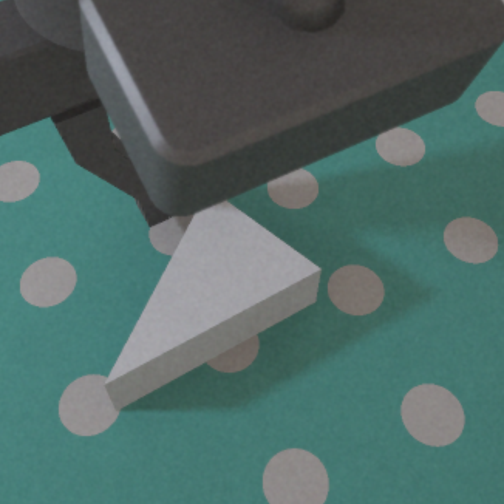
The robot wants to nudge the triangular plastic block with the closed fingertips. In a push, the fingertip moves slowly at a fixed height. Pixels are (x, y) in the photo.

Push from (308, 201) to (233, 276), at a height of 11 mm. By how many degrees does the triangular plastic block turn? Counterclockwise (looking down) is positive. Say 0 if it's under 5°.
0
